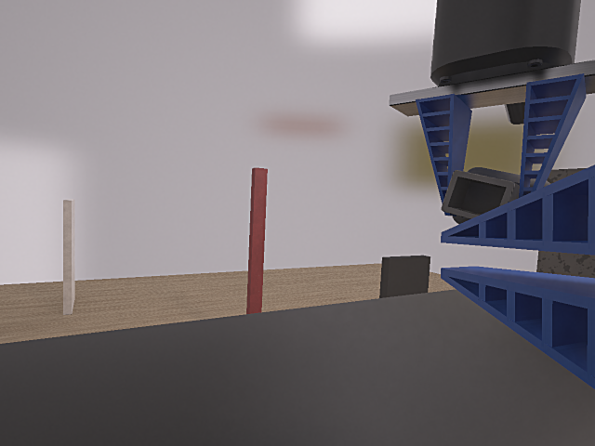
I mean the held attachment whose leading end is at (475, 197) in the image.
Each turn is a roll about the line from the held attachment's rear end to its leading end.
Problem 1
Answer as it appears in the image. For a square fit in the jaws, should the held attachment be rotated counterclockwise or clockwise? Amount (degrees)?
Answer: counterclockwise, 13°
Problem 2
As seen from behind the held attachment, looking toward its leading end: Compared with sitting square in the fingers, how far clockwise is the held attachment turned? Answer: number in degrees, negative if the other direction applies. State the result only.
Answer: -13
